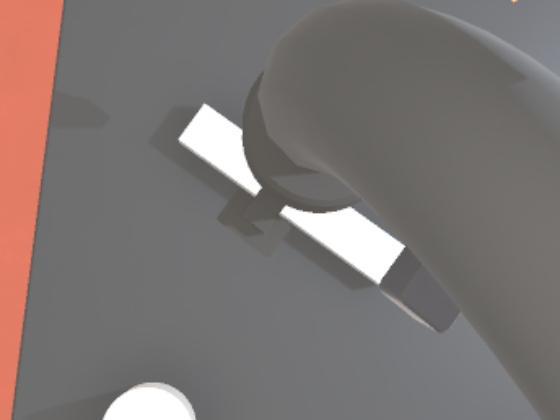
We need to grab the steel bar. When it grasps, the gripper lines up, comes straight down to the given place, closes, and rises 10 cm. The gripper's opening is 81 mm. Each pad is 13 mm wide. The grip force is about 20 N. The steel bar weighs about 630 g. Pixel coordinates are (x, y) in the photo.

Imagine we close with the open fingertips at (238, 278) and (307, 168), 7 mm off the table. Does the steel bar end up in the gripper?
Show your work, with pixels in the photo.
Way in: clear.
The fingers overlap it by 11 mm from their tips.
Width at the pads: 27 mm
Once gripped, the pads press on it head-on.
Weight: about 630 g
Center of mass: (291, 194), 0 mm horizontally from the middle of where it's gripped
The pads can hold that.
Answer: Yes.
